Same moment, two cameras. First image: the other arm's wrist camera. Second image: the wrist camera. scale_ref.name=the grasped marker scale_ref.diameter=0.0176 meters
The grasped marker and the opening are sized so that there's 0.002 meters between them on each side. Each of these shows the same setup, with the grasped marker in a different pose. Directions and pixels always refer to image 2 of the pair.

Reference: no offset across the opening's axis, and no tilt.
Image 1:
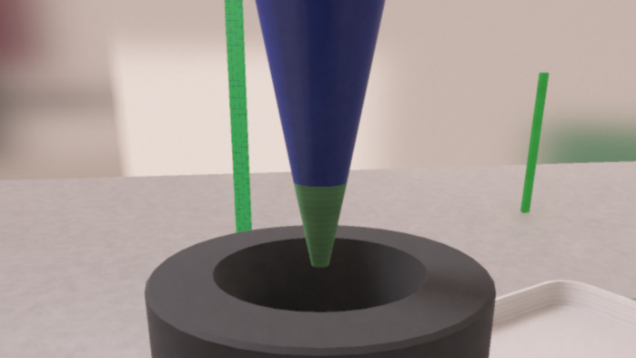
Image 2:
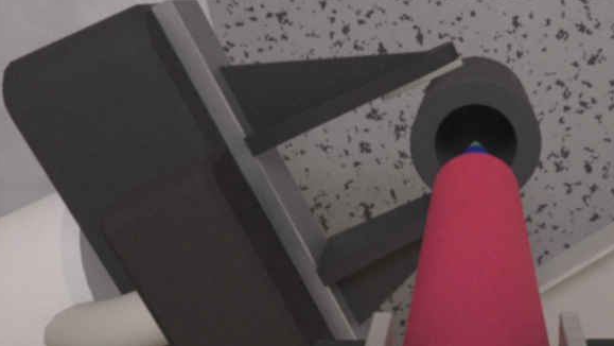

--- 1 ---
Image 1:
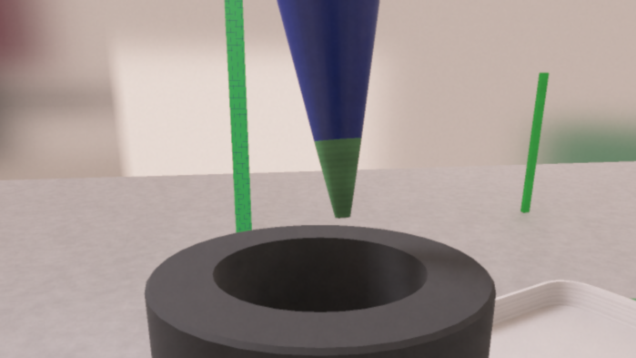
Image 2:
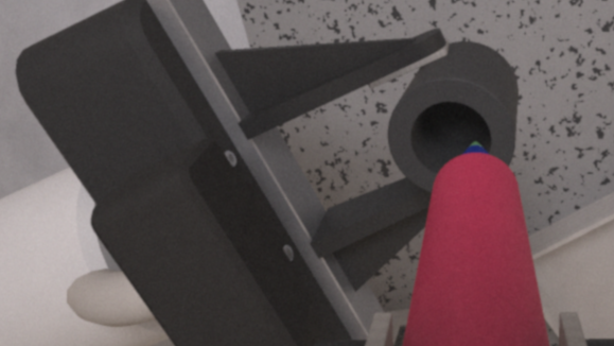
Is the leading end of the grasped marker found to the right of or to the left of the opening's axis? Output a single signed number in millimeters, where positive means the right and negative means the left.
7

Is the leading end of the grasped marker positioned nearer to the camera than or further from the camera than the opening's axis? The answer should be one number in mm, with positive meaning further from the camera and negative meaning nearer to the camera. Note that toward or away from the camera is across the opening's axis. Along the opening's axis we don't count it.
-2
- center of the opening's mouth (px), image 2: [450, 139]
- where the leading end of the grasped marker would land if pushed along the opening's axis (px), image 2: [476, 139]

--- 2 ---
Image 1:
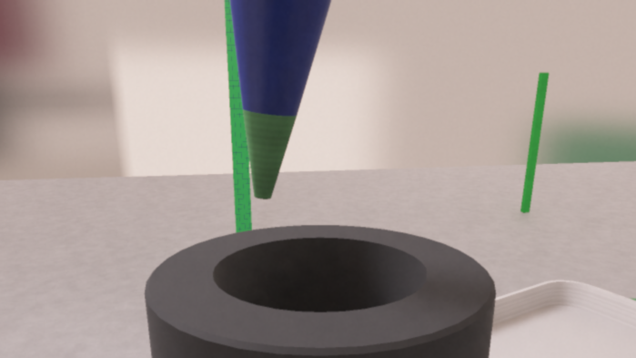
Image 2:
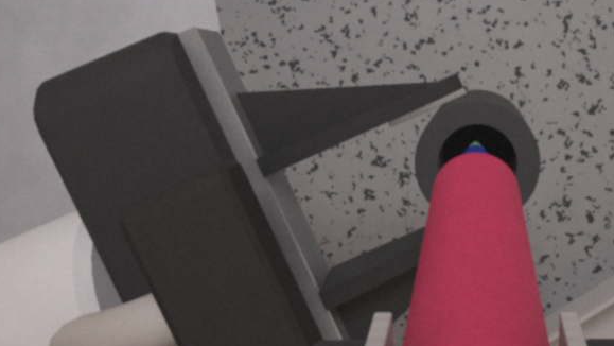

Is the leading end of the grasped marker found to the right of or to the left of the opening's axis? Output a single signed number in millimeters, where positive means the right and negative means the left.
0

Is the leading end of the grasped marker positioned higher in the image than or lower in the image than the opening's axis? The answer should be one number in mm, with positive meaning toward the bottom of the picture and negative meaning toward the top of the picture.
-6
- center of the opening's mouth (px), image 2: [477, 163]
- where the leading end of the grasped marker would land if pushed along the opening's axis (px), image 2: [475, 140]

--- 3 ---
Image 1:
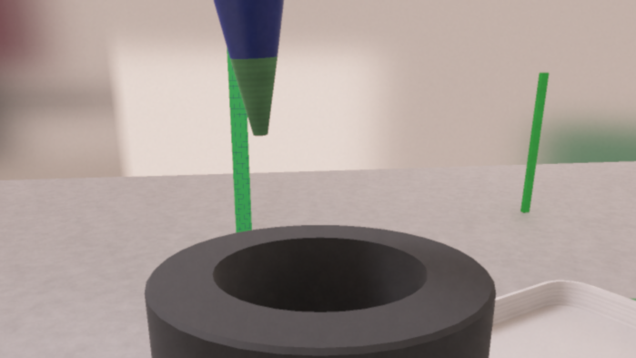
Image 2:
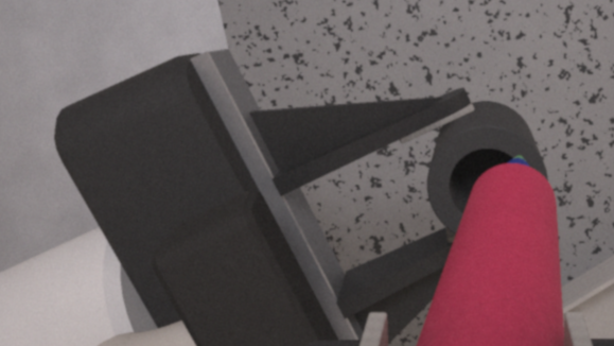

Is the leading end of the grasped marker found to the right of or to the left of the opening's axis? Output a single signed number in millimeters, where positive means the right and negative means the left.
10

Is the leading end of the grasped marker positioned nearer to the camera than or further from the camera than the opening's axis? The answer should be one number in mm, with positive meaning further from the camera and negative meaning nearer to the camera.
-10
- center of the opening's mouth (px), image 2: [487, 185]
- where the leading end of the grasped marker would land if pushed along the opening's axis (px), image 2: [516, 146]

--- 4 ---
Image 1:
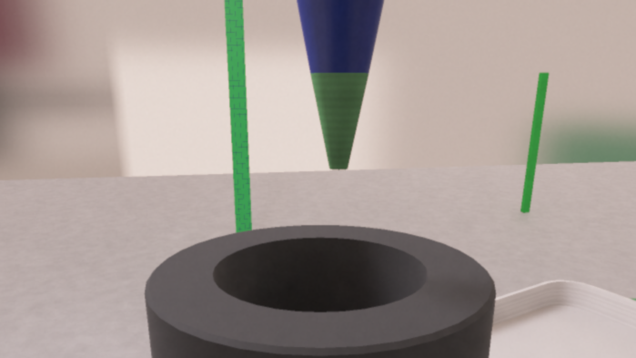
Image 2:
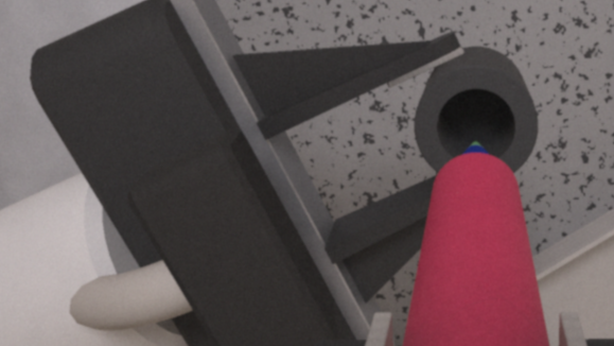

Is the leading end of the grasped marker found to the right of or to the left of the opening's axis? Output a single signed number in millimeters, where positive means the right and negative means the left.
0

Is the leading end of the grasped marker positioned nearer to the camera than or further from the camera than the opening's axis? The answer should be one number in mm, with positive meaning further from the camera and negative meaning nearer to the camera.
2
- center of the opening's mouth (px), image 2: [476, 127]
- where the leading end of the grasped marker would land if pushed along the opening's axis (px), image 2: [475, 134]
